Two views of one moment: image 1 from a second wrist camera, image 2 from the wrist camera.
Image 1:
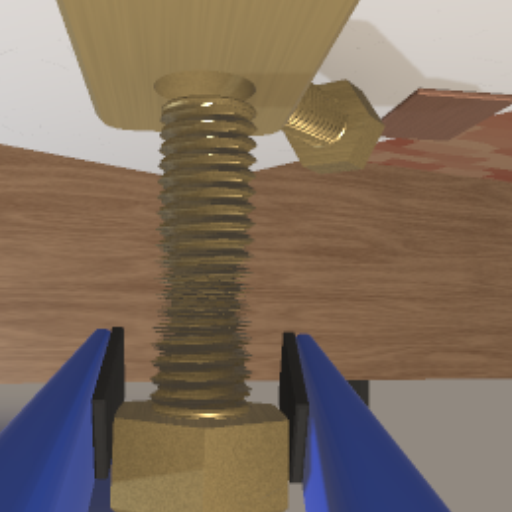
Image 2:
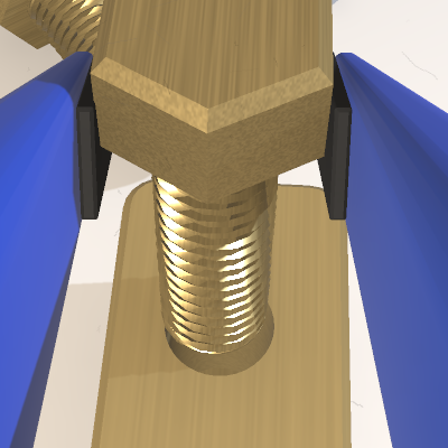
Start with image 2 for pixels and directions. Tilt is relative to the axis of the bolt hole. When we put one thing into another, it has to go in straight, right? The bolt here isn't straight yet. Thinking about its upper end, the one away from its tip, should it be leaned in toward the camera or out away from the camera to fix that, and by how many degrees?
In toward the camera, 2.0 degrees.

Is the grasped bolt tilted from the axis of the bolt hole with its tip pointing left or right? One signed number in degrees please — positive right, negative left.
0.0

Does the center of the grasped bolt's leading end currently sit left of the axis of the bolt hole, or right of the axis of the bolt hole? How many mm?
1.0 mm left

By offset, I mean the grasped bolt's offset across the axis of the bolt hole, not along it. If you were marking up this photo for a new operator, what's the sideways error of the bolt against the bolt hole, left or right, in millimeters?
Left, 1.0 mm

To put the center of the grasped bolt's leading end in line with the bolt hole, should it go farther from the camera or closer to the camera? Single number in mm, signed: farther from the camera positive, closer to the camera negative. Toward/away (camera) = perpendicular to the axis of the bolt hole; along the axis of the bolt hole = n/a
-1.3

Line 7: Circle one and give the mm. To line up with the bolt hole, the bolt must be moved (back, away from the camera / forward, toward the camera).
Forward, toward the camera, 1.3 mm
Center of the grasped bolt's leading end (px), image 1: (209, 108)
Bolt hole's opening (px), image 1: (204, 89)
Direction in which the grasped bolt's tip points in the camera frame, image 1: [0.03, -0.99, 0.13]
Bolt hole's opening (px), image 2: (219, 324)
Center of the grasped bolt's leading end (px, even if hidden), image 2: (214, 309)
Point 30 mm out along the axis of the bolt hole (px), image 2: (220, 241)
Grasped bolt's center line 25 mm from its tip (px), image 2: (214, 234)
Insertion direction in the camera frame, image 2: [-0.01, 0.62, 0.79]
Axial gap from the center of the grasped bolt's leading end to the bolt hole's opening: 3.6 mm
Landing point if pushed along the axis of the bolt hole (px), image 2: (214, 318)
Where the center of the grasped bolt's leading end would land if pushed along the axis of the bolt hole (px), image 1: (209, 91)

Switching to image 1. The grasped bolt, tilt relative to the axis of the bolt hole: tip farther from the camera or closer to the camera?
Closer

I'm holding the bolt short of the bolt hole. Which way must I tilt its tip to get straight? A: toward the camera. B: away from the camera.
B

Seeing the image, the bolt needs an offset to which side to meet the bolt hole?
The left

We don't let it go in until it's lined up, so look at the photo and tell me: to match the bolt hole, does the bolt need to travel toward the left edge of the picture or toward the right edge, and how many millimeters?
Toward the left edge, 1.0 mm
